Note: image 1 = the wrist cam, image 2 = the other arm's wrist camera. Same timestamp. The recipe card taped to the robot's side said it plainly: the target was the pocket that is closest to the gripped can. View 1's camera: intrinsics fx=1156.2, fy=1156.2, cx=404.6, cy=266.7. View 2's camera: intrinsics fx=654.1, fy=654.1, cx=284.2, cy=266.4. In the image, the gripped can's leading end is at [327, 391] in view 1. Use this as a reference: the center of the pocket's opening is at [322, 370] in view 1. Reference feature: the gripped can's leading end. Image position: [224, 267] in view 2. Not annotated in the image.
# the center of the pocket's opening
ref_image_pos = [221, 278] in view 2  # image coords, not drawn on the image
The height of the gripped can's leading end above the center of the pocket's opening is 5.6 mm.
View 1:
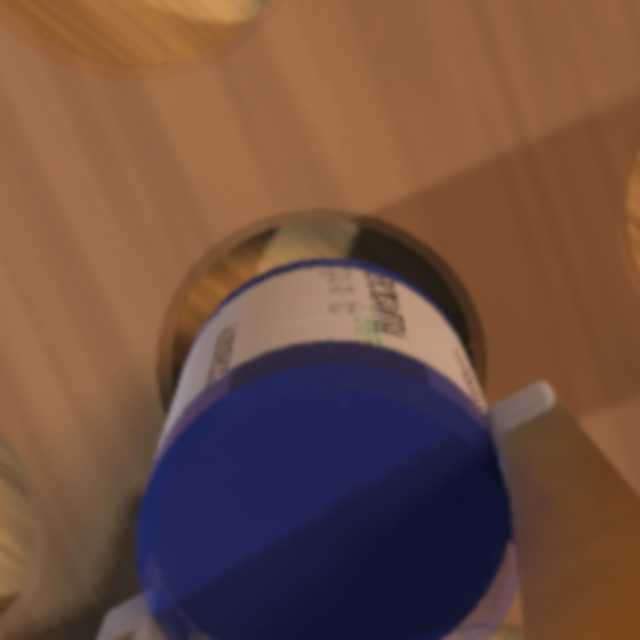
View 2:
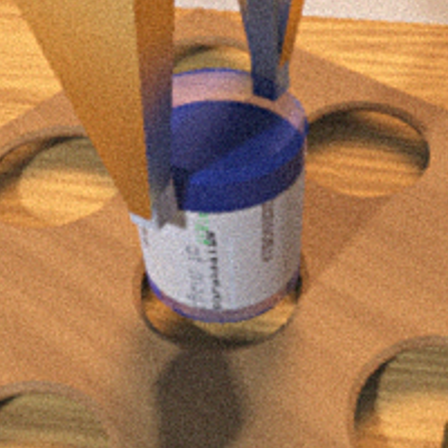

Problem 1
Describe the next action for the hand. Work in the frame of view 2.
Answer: It's lined up and straight, so slide it straight in.
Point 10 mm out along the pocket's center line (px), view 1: [320, 394]
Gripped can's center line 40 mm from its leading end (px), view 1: [332, 516]
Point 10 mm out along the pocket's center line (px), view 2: [218, 254]
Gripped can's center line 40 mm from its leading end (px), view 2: [216, 150]
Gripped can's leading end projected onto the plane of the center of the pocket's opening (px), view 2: [225, 279]
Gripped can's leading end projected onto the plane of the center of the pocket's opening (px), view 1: [328, 378]
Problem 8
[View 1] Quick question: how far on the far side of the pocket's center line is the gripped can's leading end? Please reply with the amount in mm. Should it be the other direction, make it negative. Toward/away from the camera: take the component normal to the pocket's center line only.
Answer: +1
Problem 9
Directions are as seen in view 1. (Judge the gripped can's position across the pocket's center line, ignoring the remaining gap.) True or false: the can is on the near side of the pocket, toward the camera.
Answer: False
